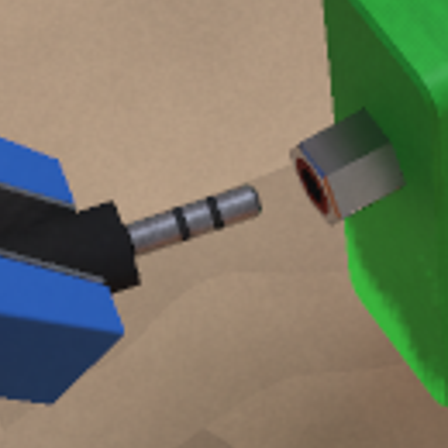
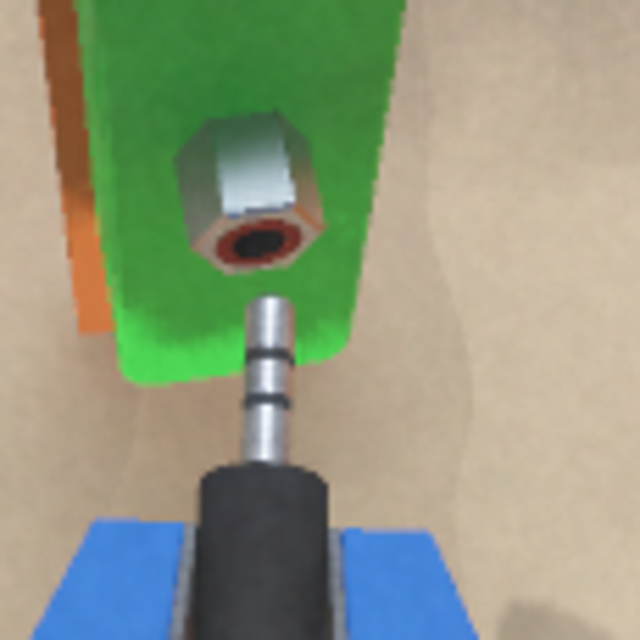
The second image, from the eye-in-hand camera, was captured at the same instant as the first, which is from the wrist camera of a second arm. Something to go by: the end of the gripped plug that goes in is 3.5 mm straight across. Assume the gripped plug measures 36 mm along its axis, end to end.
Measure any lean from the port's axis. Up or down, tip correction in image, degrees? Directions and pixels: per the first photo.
Up 10°
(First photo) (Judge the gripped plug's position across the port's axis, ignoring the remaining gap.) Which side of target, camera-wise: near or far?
Near.
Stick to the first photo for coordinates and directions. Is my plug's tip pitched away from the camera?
No.
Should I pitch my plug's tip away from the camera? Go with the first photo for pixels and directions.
Yes.
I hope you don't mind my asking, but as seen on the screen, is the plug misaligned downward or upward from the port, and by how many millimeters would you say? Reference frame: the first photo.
Upward, 1.5 mm
